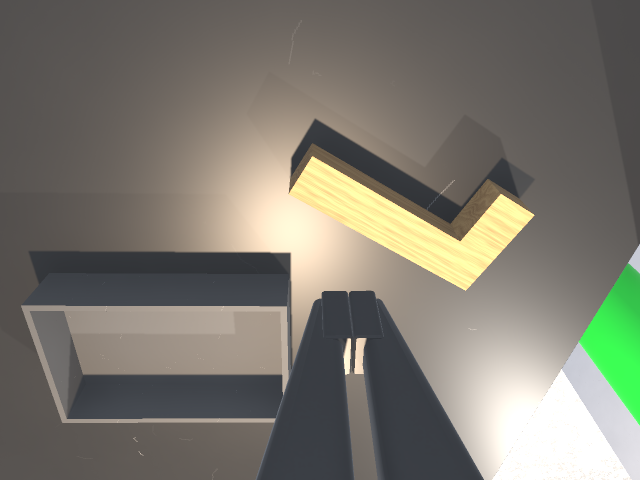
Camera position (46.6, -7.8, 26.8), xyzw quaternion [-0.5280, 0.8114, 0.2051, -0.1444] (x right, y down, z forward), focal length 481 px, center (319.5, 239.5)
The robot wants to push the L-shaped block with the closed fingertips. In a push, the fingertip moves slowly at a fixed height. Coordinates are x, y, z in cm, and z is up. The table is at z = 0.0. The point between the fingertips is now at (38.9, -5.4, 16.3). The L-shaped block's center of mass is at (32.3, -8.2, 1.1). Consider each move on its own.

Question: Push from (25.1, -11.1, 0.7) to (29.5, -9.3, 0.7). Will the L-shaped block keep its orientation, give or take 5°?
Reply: Yes.

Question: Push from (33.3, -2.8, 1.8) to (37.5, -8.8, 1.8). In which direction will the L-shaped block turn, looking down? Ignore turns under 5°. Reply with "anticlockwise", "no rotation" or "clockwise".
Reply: clockwise

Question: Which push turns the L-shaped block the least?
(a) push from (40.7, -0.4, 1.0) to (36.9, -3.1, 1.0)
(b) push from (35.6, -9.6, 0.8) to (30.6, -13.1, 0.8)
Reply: (a)

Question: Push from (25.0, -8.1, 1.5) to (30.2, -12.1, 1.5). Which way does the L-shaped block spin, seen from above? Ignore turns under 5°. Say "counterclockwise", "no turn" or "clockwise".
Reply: counterclockwise

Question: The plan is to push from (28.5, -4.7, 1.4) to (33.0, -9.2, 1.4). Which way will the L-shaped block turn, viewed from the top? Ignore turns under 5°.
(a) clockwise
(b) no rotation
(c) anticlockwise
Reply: c

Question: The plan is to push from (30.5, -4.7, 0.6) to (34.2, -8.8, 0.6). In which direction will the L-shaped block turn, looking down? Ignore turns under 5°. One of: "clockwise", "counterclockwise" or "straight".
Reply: clockwise
